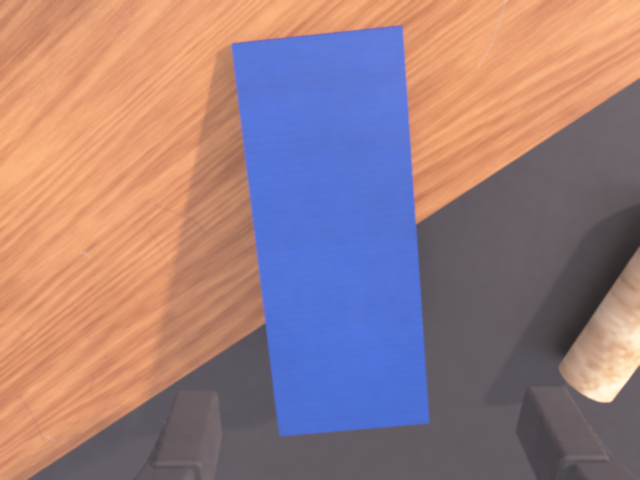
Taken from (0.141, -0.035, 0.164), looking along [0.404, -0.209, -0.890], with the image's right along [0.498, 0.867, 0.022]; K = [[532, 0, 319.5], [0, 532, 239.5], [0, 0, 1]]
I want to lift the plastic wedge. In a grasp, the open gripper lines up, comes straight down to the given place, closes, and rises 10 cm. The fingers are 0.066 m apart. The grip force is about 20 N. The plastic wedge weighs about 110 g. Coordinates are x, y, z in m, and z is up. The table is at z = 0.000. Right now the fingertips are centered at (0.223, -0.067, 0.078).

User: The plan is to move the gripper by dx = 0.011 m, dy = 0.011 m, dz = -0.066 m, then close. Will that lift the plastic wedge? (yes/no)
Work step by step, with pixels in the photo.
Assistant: Open fingertips: (295, 275) and (492, 273)
Their height above the table: 0.012 m
Way in: a finger hits the plastic wedge at (290, 317).
Answer: no

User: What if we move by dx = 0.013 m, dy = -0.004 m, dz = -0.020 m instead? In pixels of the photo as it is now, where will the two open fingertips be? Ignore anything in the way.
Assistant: (247, 395) and (495, 392)

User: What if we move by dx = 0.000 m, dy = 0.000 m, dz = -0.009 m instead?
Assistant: (225, 385) and (506, 382)

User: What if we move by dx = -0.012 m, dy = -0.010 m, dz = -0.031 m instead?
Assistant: (178, 312) and (426, 310)
